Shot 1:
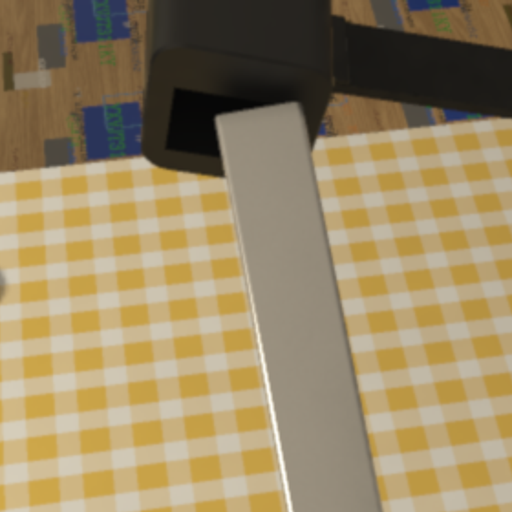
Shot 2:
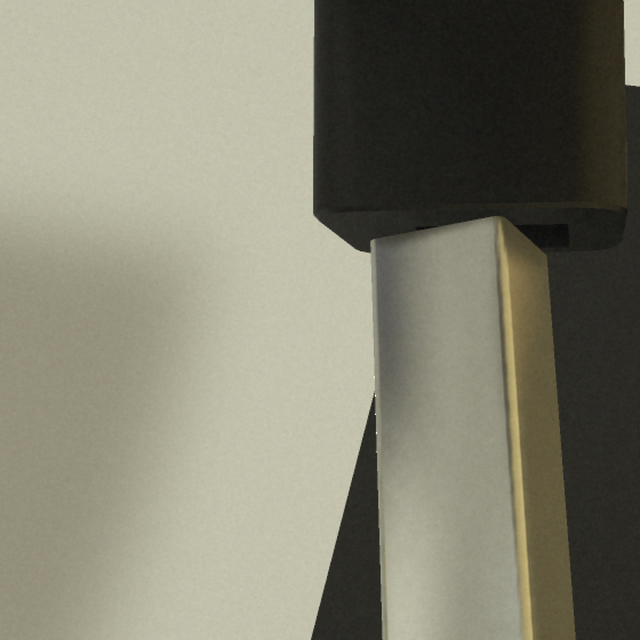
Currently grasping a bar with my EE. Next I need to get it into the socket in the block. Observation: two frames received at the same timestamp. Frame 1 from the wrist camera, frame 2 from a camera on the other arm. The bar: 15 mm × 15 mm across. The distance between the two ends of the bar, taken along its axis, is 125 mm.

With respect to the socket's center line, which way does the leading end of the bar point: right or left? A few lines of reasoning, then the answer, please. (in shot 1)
Leading end at [262, 133]
50 mm back along its center line: [313, 399]
If it were straight, that would be at [260, 391]
The difference has a component of 53.9 px right
At about 6.07 px/mm, that's 53.9 / 6.07 = 8.9 mm
Its tail end leans asin(8.9 / 50) = 10° that way, so its leading end points left
Answer: left

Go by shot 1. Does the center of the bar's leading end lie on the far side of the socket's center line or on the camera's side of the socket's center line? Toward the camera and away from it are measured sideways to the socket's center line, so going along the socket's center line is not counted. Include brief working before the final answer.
Shot 1: leading end at [262, 133], socket at [215, 127]
Shot 2: leading end at [461, 249], socket at [496, 237]
Let g be the gap along the axis, d the offset away from shot 1's camera, and s the offset to the right in shot 1
s ≈ 8.2 mm
In shot 1 it looks 0.5 mm out along the axis: 0.78 g + 0.63 d - 0.02 s = 0.5
In shot 2 it looks -3.8 mm across the axis (right is positive): 0.98 d - 0.22 s = -3.8
Solving: g = 2.5 mm, d = -2.0 mm
Answer: camera's side

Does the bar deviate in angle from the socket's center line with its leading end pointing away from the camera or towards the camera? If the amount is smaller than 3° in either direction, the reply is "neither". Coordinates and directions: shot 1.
towards

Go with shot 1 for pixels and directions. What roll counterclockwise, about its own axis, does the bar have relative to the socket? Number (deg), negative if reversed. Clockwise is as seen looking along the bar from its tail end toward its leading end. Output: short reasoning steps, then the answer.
Across its leading end, its midline runs from [220, 141] to [304, 126]
Matched to the socket, that would run from [220, 134] to [303, 133]
So it's rolled about 16° counterclockwise
Answer: 16

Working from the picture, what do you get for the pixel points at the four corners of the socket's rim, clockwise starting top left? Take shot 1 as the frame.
[173, 87], [270, 103], [253, 163], [164, 149]

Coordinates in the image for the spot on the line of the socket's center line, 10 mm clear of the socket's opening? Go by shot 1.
[214, 174]

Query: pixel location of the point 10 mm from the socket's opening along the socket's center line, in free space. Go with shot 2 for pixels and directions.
[497, 324]

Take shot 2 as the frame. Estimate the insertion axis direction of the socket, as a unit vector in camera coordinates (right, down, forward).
[-0.01, -1.00, 0.10]

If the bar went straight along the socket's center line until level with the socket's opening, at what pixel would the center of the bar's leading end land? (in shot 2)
[461, 226]

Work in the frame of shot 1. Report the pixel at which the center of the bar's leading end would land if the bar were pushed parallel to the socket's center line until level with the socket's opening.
[262, 122]

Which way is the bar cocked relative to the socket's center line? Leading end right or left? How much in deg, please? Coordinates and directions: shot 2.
left, 3°

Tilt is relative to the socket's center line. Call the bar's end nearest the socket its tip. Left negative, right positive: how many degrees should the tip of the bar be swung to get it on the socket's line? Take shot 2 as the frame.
3°
